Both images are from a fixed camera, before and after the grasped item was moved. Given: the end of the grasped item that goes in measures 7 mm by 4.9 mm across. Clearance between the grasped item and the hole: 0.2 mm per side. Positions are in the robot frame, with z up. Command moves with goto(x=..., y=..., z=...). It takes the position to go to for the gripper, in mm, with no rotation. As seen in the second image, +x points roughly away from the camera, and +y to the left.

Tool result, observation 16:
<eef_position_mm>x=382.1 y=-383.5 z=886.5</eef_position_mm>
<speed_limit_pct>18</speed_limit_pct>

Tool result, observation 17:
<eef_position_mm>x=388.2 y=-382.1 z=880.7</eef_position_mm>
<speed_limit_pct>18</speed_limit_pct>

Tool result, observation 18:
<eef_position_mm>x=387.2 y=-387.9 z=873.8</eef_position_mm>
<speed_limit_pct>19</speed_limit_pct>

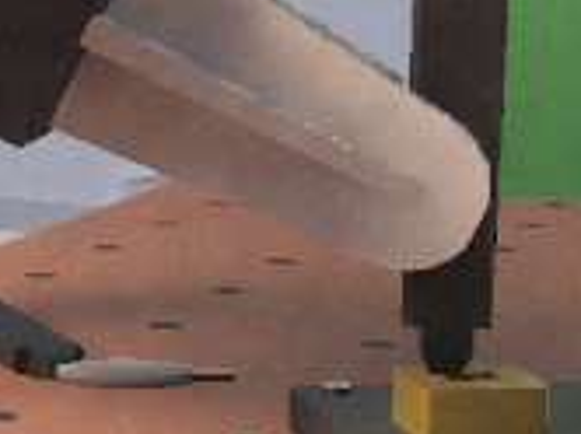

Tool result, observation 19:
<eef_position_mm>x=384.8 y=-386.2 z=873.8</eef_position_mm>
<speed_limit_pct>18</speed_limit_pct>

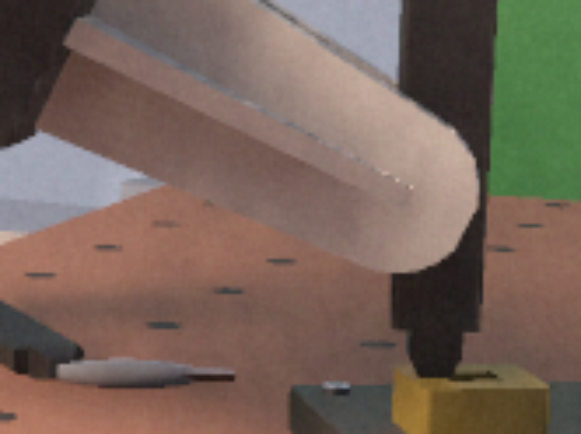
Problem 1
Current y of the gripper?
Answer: -386.2 mm
